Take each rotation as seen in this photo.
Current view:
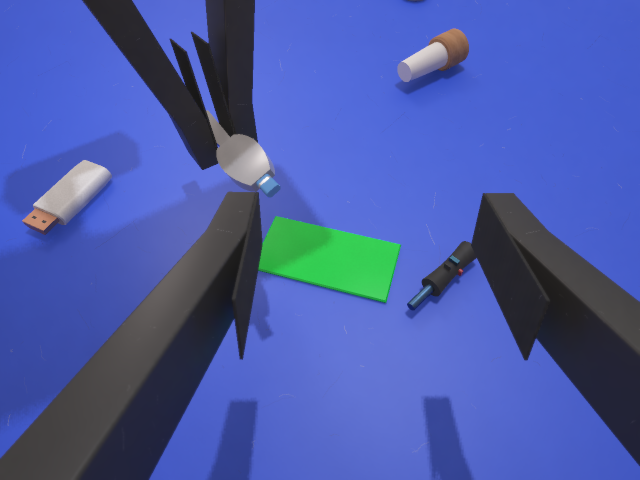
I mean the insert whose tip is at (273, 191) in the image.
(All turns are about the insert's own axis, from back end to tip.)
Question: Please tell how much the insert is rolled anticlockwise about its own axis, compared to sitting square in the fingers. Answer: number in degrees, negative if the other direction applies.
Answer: 20
